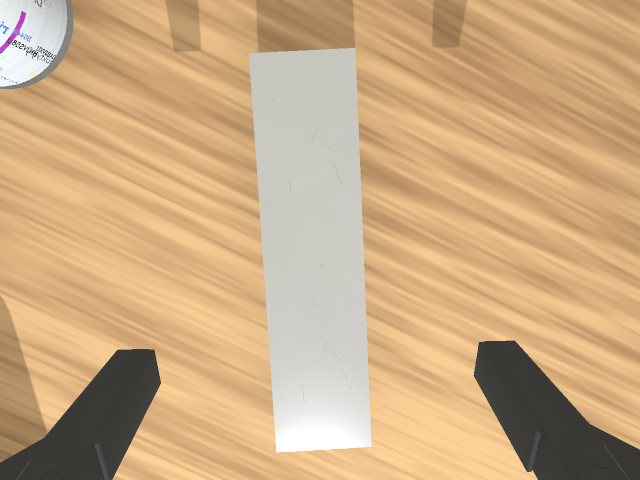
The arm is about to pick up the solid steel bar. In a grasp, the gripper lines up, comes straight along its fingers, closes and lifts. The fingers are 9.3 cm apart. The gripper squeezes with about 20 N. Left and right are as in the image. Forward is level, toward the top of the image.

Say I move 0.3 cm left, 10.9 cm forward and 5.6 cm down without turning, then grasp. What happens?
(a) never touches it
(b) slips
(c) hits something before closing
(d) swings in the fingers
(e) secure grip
b

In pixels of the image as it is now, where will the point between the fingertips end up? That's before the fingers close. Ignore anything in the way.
(310, 42)

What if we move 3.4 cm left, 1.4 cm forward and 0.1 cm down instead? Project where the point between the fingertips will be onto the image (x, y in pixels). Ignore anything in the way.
(199, 314)

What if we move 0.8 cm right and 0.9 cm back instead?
(345, 391)

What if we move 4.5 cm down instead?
(316, 315)
